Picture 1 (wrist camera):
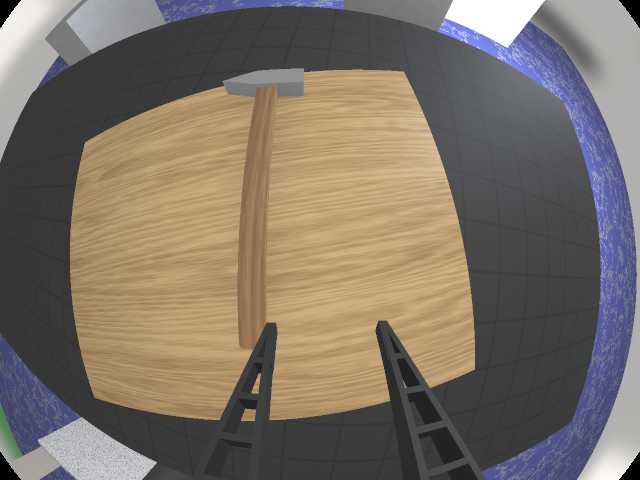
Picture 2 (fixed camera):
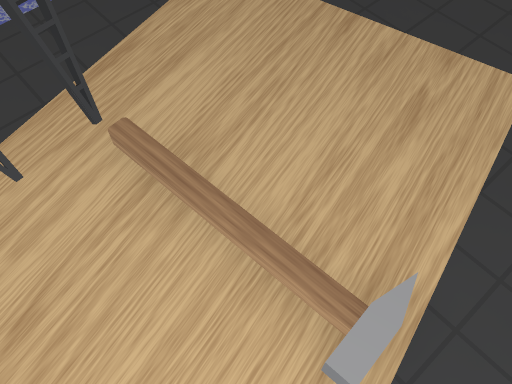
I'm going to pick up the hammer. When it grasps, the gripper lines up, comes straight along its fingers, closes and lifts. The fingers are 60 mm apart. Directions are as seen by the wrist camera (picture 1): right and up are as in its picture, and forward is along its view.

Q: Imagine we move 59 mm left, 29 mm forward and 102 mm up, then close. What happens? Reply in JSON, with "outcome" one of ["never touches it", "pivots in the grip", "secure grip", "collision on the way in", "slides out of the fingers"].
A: {"outcome": "never touches it"}
